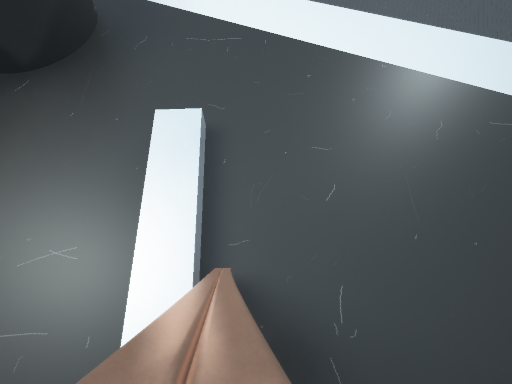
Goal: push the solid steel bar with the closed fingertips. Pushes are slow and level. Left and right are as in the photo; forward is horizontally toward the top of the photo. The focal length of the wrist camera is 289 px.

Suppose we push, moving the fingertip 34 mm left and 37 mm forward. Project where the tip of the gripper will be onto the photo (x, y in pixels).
(167, 210)

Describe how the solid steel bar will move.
It slides, and turns clockwise by about 10° (seen from above).
